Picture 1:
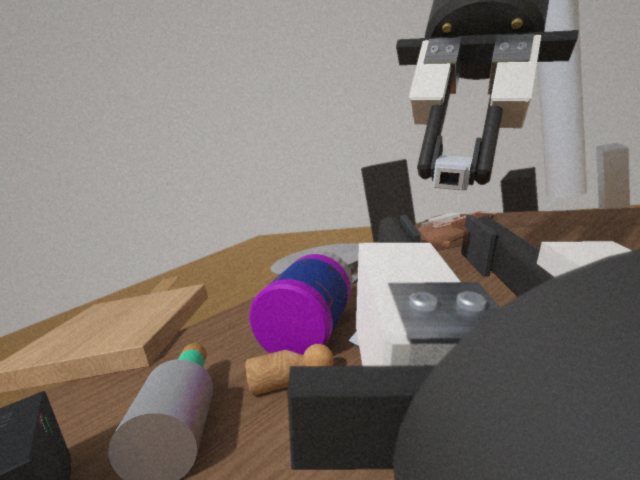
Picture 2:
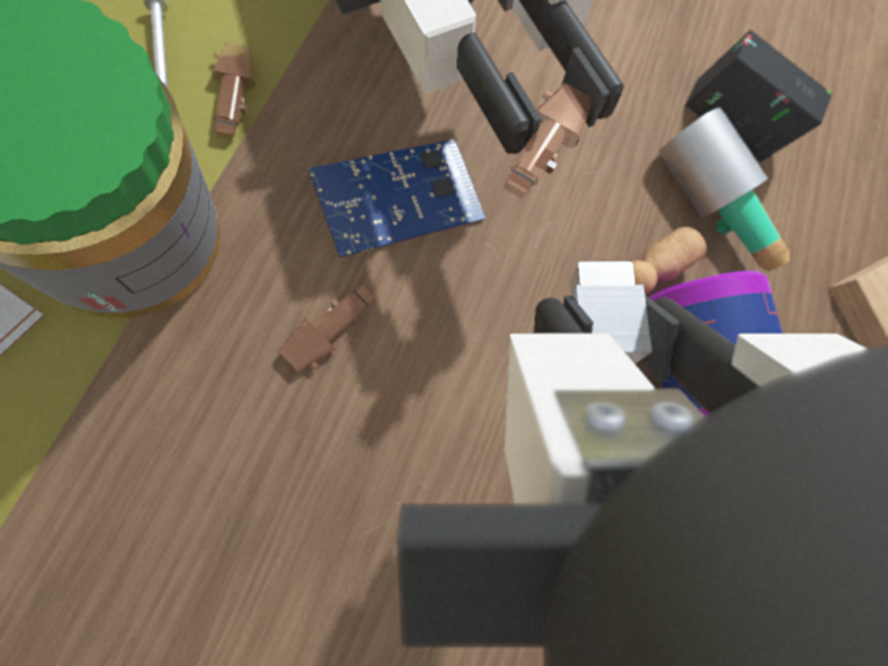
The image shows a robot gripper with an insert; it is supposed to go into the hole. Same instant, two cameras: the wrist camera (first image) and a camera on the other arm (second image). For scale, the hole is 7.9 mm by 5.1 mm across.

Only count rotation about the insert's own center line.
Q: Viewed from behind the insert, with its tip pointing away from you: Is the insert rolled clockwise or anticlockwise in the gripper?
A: Anticlockwise
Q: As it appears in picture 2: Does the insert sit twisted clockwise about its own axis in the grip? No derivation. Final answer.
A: Yes
